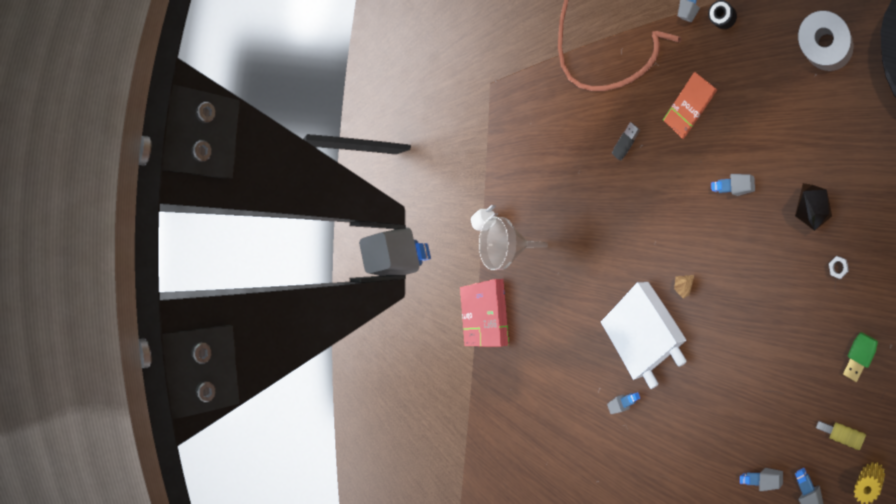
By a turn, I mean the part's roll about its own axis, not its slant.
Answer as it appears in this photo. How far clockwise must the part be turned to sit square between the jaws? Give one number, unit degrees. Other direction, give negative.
+14

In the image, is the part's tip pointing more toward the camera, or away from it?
away

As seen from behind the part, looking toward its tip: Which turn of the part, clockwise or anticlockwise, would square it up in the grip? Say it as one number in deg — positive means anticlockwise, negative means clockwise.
-14

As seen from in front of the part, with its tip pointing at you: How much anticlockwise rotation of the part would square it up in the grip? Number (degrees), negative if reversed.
+14
